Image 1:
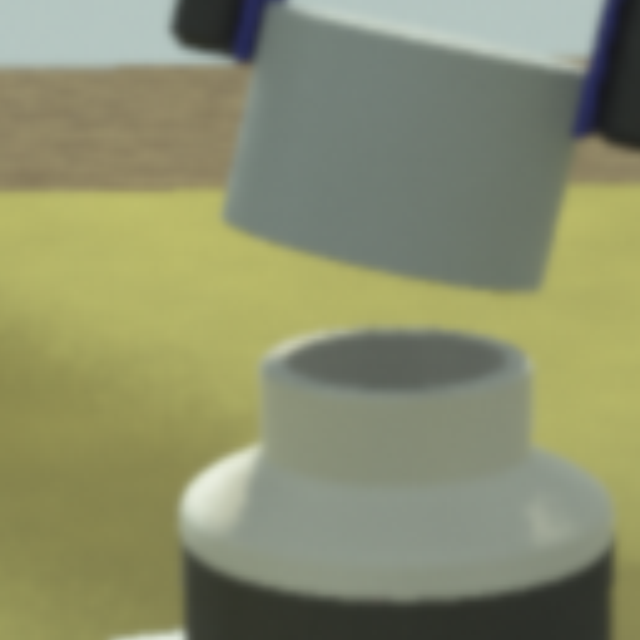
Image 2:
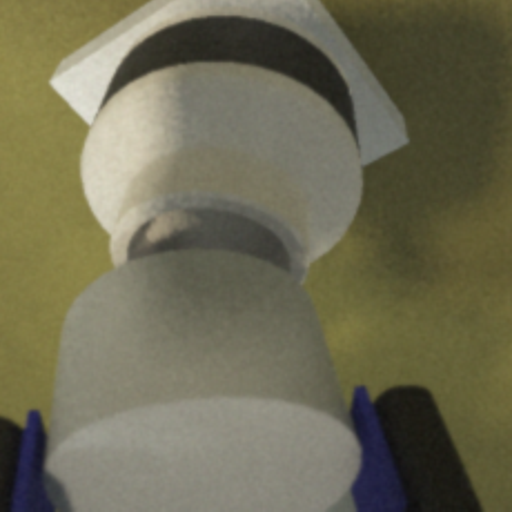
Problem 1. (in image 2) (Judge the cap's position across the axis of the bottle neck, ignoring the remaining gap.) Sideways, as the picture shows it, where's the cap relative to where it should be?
Too far left

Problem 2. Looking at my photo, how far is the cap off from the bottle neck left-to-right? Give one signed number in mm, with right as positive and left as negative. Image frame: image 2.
-0.6 mm

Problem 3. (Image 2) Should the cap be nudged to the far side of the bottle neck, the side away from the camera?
No

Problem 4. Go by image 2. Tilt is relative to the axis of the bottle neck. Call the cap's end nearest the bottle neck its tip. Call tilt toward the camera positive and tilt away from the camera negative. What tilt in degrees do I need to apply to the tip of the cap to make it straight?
+11°

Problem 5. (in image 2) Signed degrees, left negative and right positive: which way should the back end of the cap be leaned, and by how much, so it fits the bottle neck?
-10°

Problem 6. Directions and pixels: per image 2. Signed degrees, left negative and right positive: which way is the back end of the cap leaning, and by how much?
+10°

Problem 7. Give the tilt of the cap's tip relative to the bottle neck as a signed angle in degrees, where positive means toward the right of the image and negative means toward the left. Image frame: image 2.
-10°
